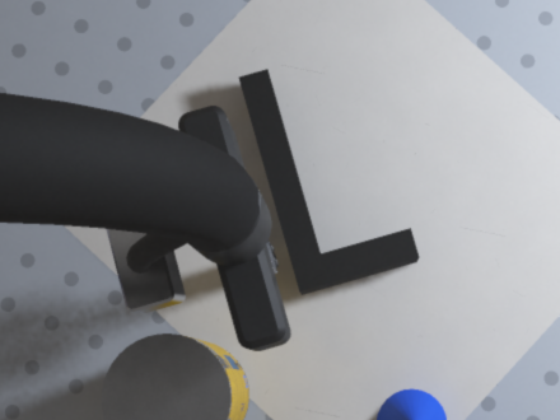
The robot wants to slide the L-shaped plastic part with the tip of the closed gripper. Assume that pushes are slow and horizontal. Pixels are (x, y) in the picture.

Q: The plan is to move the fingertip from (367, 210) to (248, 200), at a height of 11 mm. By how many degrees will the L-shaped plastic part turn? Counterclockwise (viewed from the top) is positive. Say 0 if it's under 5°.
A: 0
